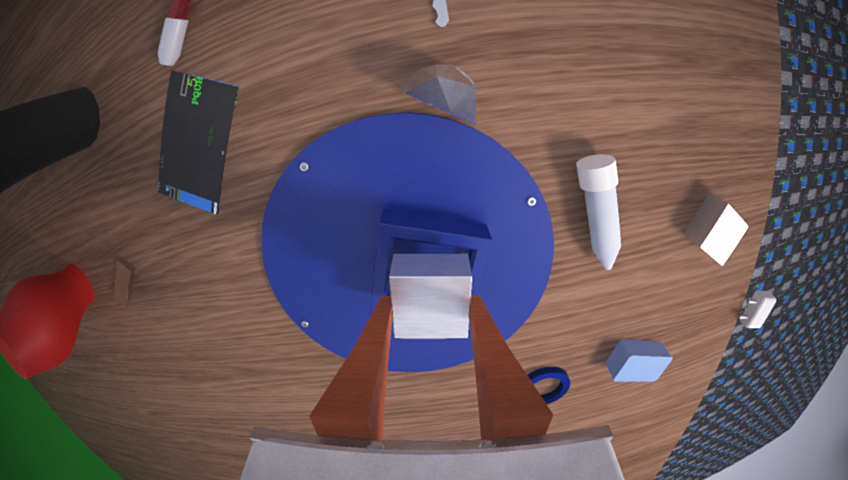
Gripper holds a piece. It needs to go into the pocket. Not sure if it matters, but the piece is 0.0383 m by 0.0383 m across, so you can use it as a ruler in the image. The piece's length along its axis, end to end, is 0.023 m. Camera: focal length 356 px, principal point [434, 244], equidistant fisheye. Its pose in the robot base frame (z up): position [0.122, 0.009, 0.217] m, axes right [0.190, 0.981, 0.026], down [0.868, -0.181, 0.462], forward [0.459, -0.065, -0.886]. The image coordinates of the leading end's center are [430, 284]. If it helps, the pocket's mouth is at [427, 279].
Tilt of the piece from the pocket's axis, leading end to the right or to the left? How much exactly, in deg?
right, 0.9 degrees
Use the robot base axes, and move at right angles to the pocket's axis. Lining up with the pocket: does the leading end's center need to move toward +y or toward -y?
-y
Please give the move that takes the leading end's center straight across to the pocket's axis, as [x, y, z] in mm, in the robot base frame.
[3.9, -2.5, 0.0]
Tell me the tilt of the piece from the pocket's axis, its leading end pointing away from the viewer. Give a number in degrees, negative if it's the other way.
0.3
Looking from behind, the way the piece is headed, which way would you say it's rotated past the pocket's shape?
Counterclockwise.
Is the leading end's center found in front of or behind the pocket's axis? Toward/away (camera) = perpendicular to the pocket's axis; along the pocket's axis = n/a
in front
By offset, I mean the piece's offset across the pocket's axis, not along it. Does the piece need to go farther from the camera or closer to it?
Farther from the camera, by 4.3 mm.
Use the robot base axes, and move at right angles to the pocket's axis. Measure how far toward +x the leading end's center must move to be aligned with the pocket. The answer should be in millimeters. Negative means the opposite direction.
3.9
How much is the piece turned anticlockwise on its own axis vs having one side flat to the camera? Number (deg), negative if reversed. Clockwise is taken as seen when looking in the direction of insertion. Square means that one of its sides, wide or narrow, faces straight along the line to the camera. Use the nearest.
0.0
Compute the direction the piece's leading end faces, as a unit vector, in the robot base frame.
[0.01, 0.01, -1.00]
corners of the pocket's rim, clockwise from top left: [393, 240], [473, 251], [457, 313], [385, 305]
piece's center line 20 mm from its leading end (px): [430, 306]
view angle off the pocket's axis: 33.3 degrees
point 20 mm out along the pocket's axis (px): [427, 300]
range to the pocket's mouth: 20.5 cm
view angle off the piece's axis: 33.7 degrees
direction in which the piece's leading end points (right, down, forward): [-0.01, -0.46, 0.89]
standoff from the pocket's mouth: 11.2 mm
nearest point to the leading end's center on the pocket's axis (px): [427, 291]
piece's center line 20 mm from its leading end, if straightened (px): [431, 306]
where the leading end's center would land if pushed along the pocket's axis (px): [430, 273]
